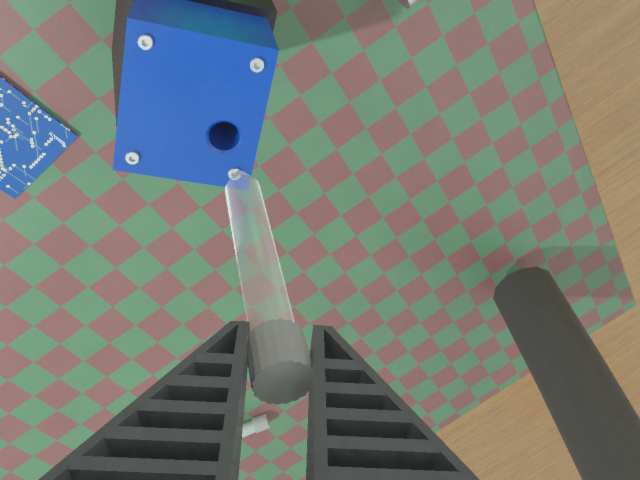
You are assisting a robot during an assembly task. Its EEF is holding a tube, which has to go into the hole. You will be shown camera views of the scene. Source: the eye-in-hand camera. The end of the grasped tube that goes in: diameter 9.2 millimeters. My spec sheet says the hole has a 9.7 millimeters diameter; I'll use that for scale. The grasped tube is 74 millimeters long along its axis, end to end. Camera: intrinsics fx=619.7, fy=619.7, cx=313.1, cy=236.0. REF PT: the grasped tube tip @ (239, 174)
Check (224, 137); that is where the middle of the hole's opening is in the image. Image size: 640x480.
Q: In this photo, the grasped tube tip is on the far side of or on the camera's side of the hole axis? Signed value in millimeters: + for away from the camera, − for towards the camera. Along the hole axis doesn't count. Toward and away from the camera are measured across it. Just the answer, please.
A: -1.9
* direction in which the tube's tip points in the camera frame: [-0.20, -0.58, 0.79]
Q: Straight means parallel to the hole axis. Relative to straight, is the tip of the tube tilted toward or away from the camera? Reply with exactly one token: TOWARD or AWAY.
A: TOWARD
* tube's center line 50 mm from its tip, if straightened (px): (251, 283)
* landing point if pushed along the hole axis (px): (234, 131)
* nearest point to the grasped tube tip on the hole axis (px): (227, 181)
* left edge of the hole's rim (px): (208, 138)
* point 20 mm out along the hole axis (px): (226, 165)
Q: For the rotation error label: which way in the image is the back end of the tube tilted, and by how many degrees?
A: Right, 3°
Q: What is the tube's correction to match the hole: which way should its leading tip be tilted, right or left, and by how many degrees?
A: Right, 3 degrees
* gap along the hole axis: 29.8 mm
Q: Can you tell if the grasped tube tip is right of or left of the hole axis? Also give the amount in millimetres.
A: right, 3.4 mm
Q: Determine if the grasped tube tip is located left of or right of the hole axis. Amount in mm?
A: right, 3.4 mm
